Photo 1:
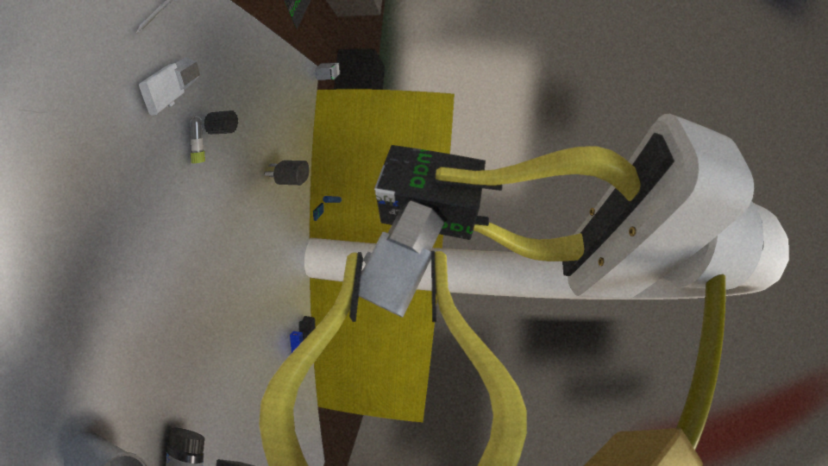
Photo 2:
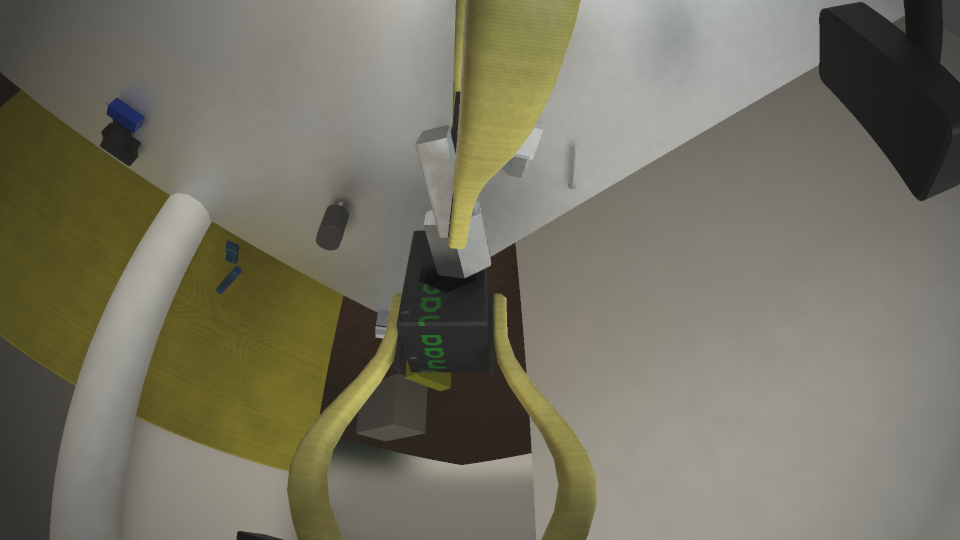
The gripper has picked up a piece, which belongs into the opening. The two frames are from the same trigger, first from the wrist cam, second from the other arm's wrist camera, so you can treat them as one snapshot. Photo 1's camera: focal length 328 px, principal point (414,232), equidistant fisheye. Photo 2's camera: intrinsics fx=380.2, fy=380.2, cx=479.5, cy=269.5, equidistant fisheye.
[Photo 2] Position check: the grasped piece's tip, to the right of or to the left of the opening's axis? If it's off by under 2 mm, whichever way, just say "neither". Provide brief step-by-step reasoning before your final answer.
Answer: Tip at (464,263), opening at (448,268)
Gap along the axis ≈ 2.8 mm
Pushed straight in, it lands at (465,268)
Its miss has a component of 16.6 px to the right
Scale that way ≈ 2.78 px/mm
Offset = 16.6 / 2.78 = 6.0 mm
Answer: right
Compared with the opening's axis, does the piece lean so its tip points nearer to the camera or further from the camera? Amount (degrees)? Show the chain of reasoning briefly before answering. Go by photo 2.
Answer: If it were straight, the piece would be seen about 47° from end-on
It's seen about 61° from end-on
Its tail end leans 61 - 47 = 14° further from the camera, so its tip points nearer to the camera
Answer: nearer, 14 degrees
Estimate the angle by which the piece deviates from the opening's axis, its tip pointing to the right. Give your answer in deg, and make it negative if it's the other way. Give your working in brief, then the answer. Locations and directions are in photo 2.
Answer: Tip at (464,263)
30 mm back along its center line: (445,183)
If it were straight, that would be at (460,191)
The difference has a component of 14.2 px to the left
At about 3.21 px/mm, that's 14.2 / 3.21 = 4.4 mm
Its tail end leans asin(4.4 / 30) = 8° that way, so its tip points to the right
Answer: 8
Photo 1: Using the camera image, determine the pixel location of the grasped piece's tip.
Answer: (423,213)
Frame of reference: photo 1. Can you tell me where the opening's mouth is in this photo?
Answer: (424,215)
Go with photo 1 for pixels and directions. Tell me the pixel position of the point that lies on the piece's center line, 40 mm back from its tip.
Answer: (383,291)
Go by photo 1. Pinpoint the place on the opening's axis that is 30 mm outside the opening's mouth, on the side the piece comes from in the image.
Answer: (409,271)
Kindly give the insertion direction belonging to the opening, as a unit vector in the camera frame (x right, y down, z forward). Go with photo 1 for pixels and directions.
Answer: [0.22, -0.84, 0.49]
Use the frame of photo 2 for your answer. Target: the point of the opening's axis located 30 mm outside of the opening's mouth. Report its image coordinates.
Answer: (441,199)
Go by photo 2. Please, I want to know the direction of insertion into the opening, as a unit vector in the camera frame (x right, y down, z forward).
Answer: [0.02, 0.71, 0.70]
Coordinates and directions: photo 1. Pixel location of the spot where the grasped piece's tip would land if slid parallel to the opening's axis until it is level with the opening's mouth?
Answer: (424,208)
